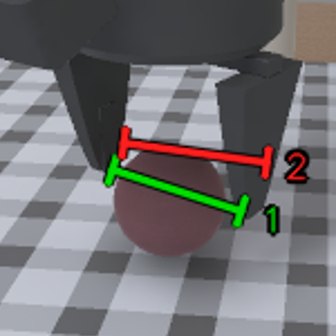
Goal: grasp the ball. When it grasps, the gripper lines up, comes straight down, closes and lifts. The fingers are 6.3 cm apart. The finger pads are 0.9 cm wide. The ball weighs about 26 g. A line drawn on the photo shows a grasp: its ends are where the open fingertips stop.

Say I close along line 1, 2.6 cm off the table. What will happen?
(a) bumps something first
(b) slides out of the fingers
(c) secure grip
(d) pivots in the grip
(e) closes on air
c
